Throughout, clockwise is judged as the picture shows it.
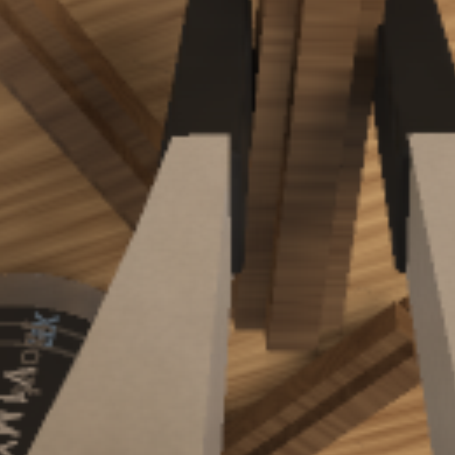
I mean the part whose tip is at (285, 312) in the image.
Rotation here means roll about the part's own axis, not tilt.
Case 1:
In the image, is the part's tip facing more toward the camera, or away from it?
Away

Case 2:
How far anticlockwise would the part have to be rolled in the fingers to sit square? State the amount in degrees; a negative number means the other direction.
-7.0
